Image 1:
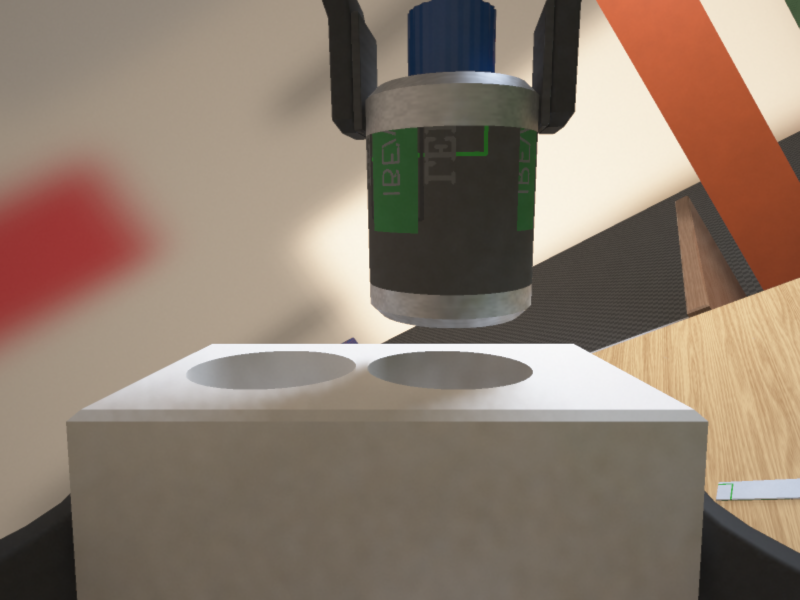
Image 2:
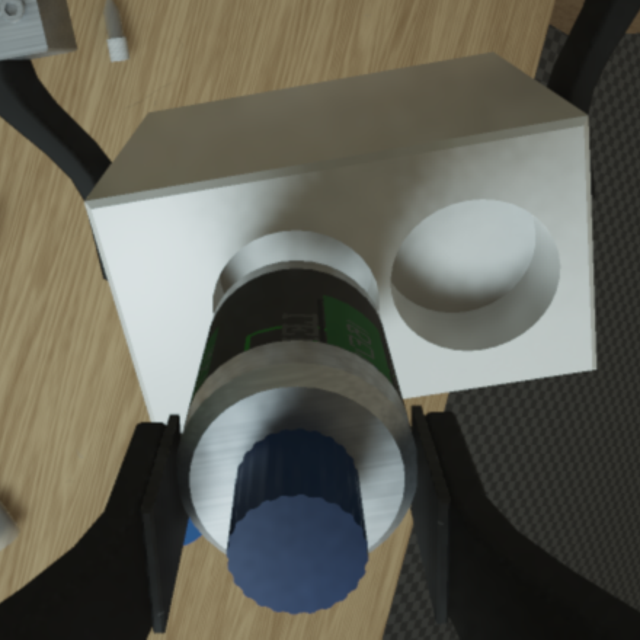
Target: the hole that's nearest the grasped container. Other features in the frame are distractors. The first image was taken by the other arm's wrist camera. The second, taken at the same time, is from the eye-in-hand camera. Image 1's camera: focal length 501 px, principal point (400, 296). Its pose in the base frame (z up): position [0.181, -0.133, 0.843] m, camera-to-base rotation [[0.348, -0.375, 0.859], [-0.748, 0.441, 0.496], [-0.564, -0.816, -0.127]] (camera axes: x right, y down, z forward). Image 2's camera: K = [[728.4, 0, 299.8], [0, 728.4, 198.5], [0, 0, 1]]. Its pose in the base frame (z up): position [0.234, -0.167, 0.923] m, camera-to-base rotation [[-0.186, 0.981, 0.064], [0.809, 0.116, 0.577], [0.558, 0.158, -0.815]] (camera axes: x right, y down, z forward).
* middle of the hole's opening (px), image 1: (448, 367)
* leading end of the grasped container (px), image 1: (449, 310)
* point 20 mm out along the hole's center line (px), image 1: (449, 262)
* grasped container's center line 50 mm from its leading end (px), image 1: (451, 23)
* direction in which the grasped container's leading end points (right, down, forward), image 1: [0.01, 0.98, 0.20]
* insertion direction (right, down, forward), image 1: [0.00, 1.00, 0.09]
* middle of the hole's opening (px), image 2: (296, 307)
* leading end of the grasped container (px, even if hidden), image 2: (296, 337)
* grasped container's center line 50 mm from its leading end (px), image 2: (297, 546)
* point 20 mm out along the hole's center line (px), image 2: (297, 369)
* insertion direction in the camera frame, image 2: [-0.01, -0.36, 0.93]
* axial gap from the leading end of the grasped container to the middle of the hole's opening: 11.0 mm
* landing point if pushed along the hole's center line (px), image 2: (296, 306)
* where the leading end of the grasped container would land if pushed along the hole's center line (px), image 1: (448, 367)

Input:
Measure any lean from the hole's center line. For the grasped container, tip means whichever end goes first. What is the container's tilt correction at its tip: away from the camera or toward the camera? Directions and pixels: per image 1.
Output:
The tip needs 6° toward the camera.

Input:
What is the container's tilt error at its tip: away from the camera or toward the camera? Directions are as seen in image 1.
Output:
The tip is off by 6° away from the camera.

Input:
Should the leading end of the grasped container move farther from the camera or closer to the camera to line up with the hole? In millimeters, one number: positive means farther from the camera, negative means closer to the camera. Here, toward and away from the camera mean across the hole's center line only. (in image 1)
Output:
0.3

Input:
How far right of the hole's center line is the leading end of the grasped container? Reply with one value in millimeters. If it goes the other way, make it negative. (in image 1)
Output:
0.0
